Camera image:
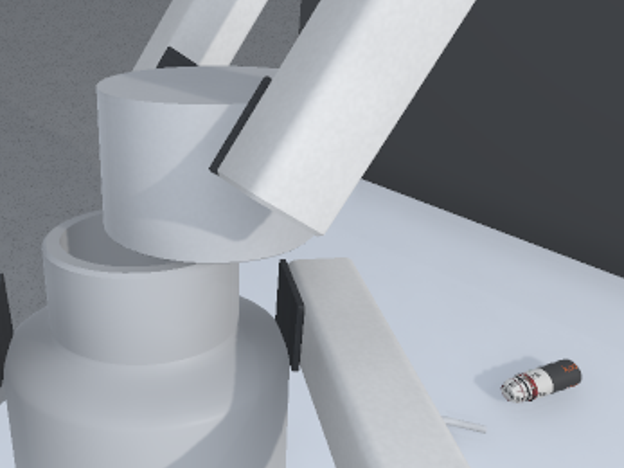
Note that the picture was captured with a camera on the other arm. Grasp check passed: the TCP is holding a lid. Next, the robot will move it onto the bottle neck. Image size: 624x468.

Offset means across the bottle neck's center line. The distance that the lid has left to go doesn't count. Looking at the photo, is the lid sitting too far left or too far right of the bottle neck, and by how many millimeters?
Too far right, 12.3 mm
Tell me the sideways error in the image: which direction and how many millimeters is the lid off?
Right, 12.3 mm
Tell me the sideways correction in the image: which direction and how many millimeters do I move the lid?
Left, 12.3 mm
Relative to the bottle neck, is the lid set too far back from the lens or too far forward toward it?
Too far back from the lens, 4.3 mm.
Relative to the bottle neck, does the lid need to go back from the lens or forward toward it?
Forward toward the lens, 4.3 mm.
